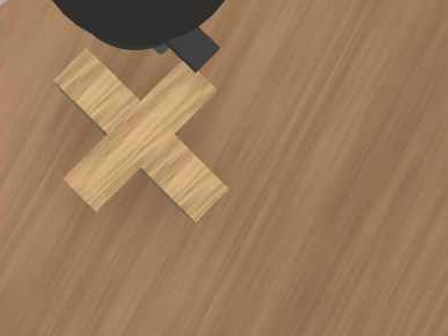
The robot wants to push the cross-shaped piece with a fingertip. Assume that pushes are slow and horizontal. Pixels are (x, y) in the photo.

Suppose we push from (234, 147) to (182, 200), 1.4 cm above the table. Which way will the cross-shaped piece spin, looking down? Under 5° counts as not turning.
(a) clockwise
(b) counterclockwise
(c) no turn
a
